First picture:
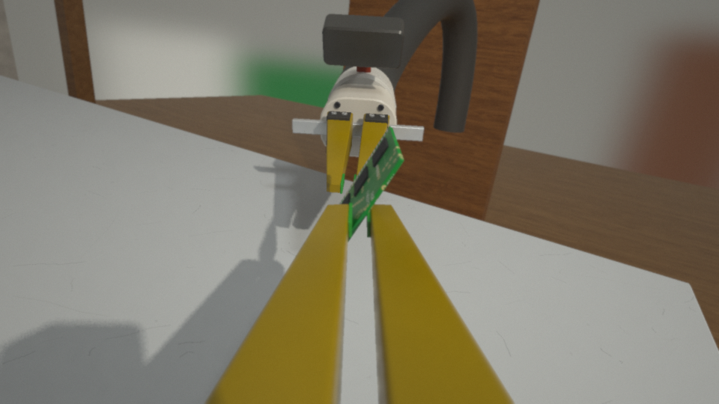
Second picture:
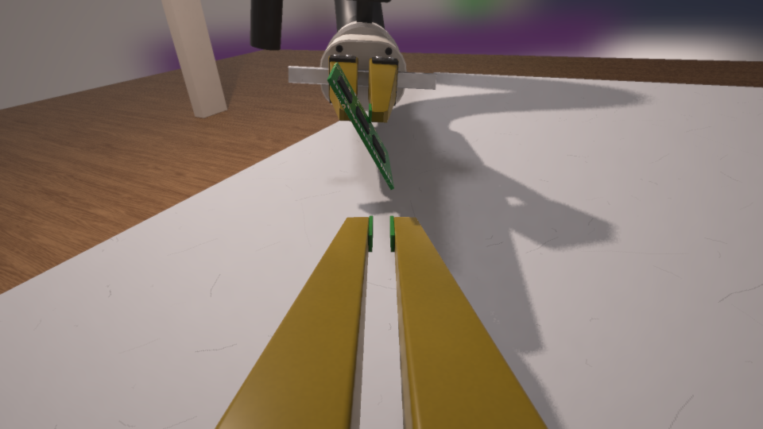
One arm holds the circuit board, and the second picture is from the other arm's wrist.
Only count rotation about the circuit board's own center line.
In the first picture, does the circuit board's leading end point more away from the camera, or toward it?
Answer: away
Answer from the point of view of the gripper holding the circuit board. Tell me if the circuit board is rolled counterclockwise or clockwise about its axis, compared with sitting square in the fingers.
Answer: clockwise
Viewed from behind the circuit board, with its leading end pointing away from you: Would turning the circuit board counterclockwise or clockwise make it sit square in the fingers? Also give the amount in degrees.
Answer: 31 deg counterclockwise
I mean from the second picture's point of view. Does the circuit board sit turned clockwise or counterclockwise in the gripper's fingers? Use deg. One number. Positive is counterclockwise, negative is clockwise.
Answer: 31
